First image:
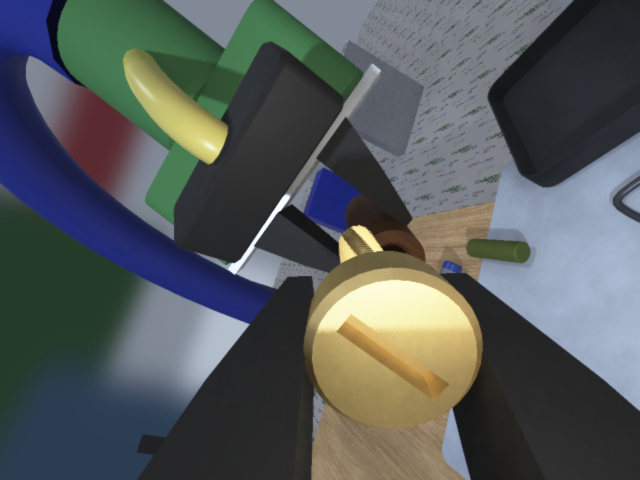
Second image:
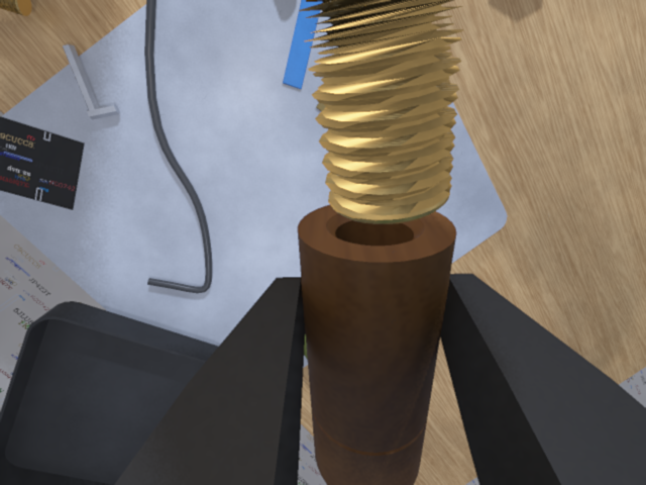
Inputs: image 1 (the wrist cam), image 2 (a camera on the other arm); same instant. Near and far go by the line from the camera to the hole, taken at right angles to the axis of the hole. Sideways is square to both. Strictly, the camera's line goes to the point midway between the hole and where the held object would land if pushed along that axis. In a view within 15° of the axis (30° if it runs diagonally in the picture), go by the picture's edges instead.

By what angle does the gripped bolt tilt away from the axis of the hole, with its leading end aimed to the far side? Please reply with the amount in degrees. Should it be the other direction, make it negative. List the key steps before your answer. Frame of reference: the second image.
Leading end at (387, 195)
10 mm back along its center line: (384, 117)
If it were straight, that would be at (391, 114)
The difference has a component of 1.2 px to the near side
At about 0.8 px/mm, that's 1.2 / 0.8 = 1.5 mm
Its back end leans asin(1.5 / 10) = 9° that way, so its leading end points to the far side
Final answer: 9

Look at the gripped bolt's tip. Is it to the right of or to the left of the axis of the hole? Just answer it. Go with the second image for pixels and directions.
Right

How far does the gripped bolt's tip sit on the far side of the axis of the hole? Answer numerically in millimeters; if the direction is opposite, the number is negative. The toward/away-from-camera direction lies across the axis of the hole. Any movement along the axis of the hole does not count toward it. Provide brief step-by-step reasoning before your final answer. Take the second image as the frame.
The second image: leading end at (387, 195), hole at (374, 224)
The first image: leading end at (357, 243), hole at (391, 262)
Let g be the gap along the axis, d the offset away from the second image's camera, and s the offset to the right in the second image
s ≈ 2.0 mm
In the second image it looks 3.8 mm out along the axis: 0.92 g + 0.39 d - 0.01 s = 3.8
In the first image it looks -13.5 mm out along the axis: 0.47 g + 0.84 d + 0.27 s = -13.5
Solving: g = 14.7 mm, d = -25.0 mm
Final answer: -25.0

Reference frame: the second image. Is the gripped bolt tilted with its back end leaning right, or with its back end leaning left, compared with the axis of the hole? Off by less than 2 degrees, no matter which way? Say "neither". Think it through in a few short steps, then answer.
Leading end at (387, 195)
10 mm back along its center line: (384, 117)
If it were straight, that would be at (391, 114)
The difference has a component of 7.5 px left
At about 8.72 px/mm, that's 7.5 / 8.72 = 0.9 mm
Its back end leans asin(0.9 / 10) = 5° that way, so its leading end points right
Final answer: Left
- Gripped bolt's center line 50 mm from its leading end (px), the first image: (369, 281)
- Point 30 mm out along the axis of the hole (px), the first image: (406, 293)
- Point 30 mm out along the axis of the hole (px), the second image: (379, 70)
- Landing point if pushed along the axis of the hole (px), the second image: (382, 288)
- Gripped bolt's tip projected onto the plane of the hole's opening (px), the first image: (353, 231)

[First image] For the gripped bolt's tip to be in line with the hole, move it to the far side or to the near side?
Far side
